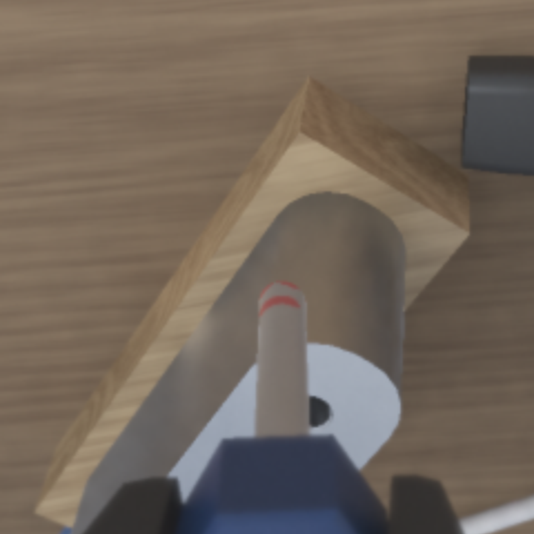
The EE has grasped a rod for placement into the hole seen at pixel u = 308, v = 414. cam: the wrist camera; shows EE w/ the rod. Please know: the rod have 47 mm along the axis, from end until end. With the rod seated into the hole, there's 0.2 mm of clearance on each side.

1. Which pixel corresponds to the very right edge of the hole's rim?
(329, 416)
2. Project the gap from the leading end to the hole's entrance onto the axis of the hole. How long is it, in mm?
7.6 mm
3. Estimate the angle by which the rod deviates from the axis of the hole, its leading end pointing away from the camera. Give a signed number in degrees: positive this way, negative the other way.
13
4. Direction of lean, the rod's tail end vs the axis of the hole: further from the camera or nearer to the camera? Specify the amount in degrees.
13 deg nearer
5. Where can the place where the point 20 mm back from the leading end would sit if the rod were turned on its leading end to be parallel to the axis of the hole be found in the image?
(261, 443)
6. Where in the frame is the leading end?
(282, 302)
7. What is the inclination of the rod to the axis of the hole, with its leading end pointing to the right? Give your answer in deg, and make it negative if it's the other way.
-4
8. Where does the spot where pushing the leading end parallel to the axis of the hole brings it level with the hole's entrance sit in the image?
(289, 257)
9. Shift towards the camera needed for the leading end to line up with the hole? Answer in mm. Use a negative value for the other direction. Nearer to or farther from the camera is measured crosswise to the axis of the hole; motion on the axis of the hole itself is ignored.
-20.7
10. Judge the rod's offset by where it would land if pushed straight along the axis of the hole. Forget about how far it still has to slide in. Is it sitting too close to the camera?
Yes
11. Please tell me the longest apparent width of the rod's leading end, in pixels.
46
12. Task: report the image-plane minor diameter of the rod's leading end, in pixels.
41
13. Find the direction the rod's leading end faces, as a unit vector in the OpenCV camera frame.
[-0.13, -0.50, 0.86]
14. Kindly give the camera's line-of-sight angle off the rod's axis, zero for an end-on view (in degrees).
24
